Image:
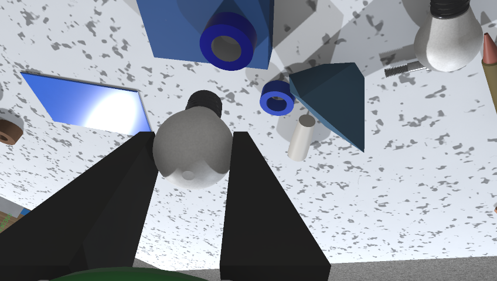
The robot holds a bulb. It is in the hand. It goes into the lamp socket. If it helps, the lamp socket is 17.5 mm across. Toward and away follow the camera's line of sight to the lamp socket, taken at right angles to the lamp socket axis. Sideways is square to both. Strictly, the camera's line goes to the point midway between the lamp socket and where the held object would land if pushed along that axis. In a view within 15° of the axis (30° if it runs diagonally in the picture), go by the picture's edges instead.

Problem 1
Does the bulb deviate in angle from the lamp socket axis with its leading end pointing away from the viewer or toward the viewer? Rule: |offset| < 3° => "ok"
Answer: Away
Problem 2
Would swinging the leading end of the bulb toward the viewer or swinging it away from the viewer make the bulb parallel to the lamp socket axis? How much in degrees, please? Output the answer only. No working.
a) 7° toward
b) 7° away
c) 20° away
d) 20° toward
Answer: d
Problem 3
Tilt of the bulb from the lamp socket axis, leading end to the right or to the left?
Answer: Left
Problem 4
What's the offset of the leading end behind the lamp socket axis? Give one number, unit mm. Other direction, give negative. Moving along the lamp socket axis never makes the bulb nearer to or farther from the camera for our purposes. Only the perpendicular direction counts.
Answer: 0
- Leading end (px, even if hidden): (205, 104)
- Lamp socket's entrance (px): (226, 49)
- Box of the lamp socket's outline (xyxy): [211, 35, 241, 61]
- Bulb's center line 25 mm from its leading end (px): (198, 133)
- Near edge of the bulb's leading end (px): (209, 91)
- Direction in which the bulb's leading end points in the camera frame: [0.00, -0.57, 0.82]
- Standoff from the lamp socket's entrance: 44 mm
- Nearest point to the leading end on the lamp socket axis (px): (204, 104)
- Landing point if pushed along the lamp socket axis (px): (226, 49)
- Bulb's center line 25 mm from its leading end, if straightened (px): (189, 145)
